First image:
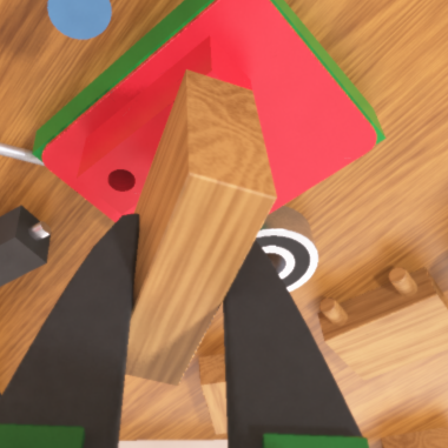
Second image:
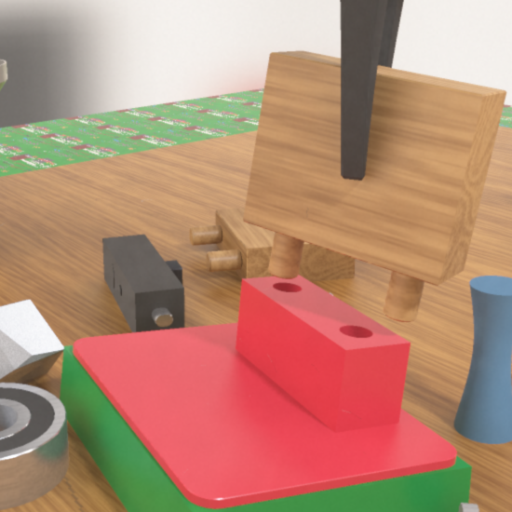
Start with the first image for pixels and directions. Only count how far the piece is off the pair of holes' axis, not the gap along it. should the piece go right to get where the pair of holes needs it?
no

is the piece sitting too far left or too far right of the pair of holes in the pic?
too far right

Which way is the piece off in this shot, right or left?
It's off to the right.

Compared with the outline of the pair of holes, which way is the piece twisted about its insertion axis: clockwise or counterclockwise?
It's twisted counterclockwise.

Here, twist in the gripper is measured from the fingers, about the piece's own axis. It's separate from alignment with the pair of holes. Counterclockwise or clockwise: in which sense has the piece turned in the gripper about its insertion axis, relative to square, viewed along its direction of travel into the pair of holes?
Clockwise

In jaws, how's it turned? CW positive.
+17°

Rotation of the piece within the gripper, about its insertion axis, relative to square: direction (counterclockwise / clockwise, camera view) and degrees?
clockwise, 17°

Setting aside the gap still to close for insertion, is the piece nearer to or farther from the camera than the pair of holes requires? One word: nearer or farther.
nearer

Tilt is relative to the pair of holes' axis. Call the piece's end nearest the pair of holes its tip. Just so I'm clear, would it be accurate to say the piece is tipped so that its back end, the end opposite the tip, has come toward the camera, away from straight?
Yes

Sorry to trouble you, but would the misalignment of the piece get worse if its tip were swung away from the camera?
Yes
